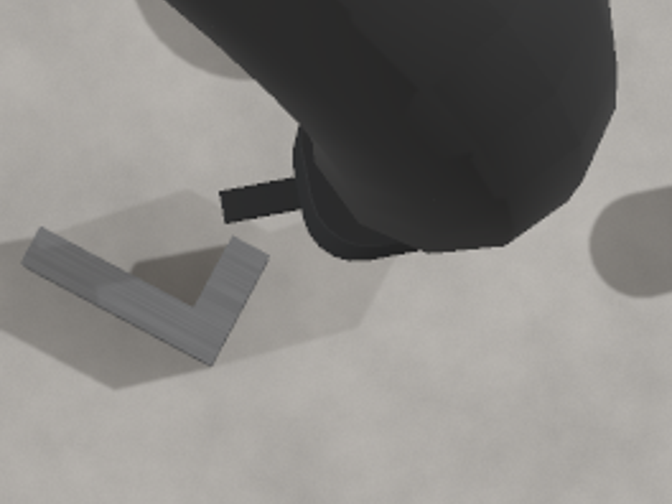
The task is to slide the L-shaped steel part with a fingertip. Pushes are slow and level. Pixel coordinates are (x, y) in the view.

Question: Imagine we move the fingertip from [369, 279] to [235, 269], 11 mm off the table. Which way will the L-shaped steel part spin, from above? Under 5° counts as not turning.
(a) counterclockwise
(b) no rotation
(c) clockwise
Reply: a
